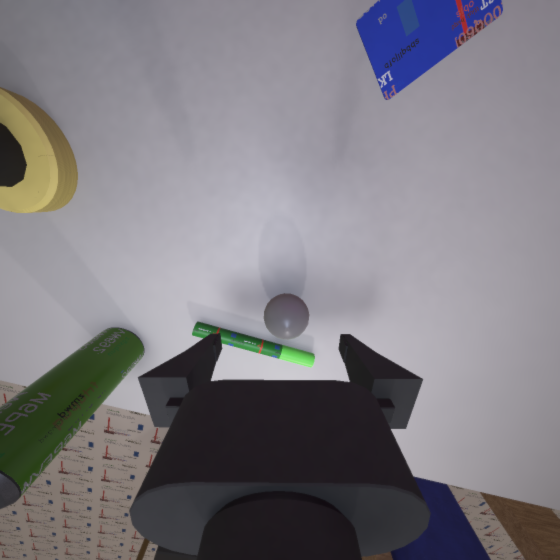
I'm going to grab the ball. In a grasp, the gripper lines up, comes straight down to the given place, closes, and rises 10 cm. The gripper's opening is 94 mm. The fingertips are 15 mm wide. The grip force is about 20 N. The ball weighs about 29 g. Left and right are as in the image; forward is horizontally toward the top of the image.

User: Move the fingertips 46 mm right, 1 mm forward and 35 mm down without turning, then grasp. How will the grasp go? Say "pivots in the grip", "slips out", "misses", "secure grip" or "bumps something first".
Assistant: bumps something first

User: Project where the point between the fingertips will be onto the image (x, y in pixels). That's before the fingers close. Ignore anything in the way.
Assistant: (329, 316)

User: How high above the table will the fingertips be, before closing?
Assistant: 31 mm

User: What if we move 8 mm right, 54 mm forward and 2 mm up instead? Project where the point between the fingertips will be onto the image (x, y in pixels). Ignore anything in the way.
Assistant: (291, 278)

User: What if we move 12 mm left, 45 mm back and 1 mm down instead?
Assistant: (266, 381)
